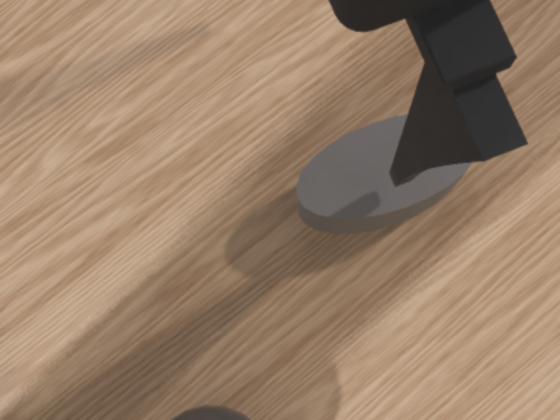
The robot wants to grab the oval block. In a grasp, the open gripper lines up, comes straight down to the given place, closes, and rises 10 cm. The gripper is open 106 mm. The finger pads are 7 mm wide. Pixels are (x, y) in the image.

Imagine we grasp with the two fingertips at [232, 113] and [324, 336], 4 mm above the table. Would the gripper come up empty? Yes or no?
Yes
